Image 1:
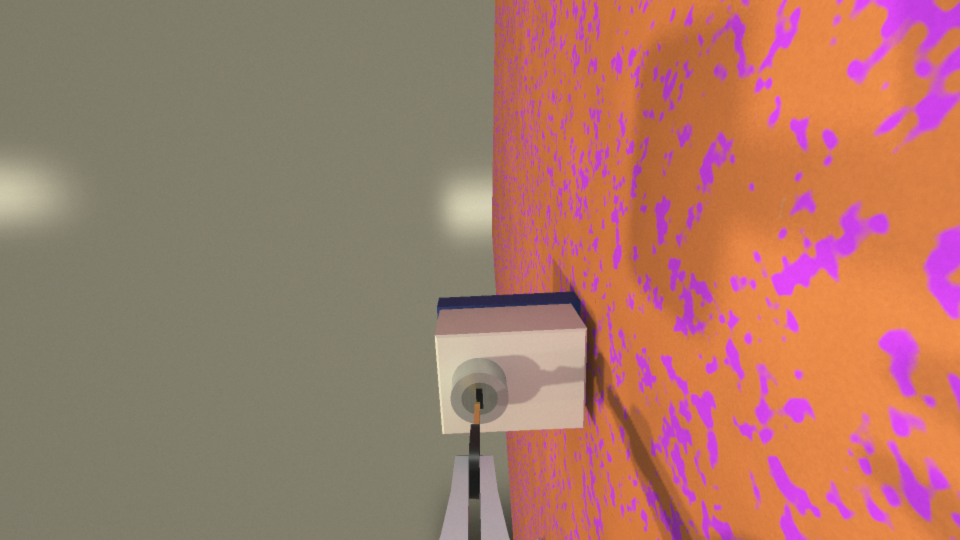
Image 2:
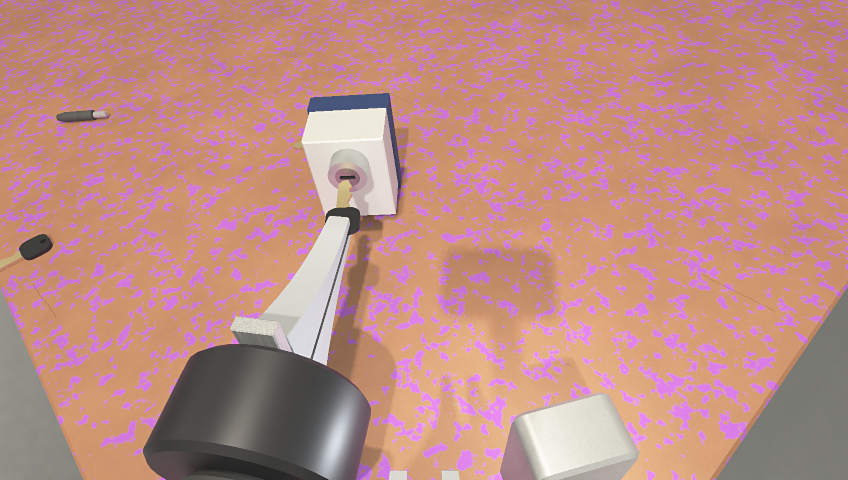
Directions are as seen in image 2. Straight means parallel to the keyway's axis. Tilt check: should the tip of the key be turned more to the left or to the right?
right
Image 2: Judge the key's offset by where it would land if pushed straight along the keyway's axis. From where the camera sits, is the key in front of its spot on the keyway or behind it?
in front
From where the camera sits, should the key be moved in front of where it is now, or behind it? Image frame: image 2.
behind
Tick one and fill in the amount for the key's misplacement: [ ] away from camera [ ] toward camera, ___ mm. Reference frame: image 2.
Toward camera, 0.8 mm
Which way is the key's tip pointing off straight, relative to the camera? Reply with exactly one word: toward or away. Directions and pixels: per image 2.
away
